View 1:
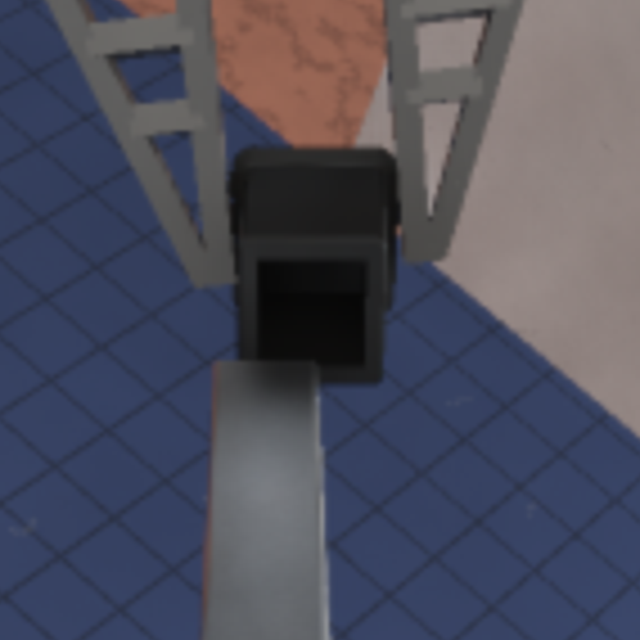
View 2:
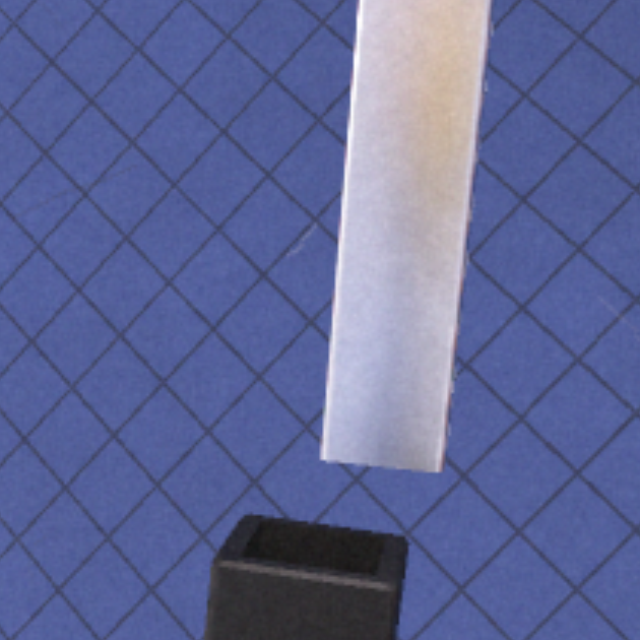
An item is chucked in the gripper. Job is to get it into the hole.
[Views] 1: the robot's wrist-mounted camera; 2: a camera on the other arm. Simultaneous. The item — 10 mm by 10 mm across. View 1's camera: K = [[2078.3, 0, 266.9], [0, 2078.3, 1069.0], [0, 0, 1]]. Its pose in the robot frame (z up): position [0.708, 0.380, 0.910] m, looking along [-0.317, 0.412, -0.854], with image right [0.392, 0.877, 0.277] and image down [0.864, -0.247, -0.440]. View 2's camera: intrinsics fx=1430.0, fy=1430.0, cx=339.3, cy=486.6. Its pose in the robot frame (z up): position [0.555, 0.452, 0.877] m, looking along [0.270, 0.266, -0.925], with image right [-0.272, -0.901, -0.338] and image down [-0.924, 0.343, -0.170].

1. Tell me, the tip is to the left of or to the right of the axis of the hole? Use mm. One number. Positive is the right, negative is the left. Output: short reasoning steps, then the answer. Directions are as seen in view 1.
Tip at (265, 410), hole at (311, 314)
Gap along the axis ≈ 6.8 mm
Pushed straight in, it lands at (267, 382)
Its miss has a component of 40.0 px to the left
Scale that way ≈ 10.16 px/mm
Offset = 40.0 / 10.16 = 3.9 mm
Final answer: -3.9
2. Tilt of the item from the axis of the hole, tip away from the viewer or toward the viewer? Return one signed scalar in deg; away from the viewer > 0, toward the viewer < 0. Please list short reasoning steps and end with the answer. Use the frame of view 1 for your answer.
If it were straight, the item would be seen about 23° from end-on
It's seen about 23° from end-on
Its tail end leans 23 - 23 = 0°
Final answer: 0
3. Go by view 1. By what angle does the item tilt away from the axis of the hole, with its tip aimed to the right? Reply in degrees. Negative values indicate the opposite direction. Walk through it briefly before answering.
Tip at (265, 410)
30 mm back along its center line: (264, 550)
If it were straight, that would be at (254, 553)
The difference has a component of 10.4 px to the right
At about 11.63 px/mm, that's 10.4 / 11.63 = 0.9 mm
Its tail end leans asin(0.9 / 30) = 2° that way, so its tip points to the left
Final answer: -2
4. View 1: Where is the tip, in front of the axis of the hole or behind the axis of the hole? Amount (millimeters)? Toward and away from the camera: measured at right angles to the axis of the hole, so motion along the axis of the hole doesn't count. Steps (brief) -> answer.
View 1: tip at (265, 410), hole at (311, 314)
View 2: tip at (385, 452), hole at (315, 546)
Let g be the gap along the axis, d the offset away from view 1's camera, and s the offset to the right in view 1
s ≈ -3.9 mm
In view 1 it looks 9.0 mm out along the axis: 0.35 g + 0.94 d + 0.02 s = 9.0
In view 2 it looks 8.4 mm out along the axis: 0.96 g + 0.29 d + 0.04 s = 8.4
Solving: g = 6.8 mm, d = 7.1 mm
Final answer: 7.1 mm behind
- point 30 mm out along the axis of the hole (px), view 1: (306, 444)
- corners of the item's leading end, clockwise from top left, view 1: (212, 360), (317, 360), (315, 459), (214, 459)
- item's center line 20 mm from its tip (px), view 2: (408, 209)
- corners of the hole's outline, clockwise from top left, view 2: (261, 520), (386, 538), (375, 575), (239, 556)
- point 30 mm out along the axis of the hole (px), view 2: (360, 165)
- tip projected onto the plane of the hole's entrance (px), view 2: (375, 531)
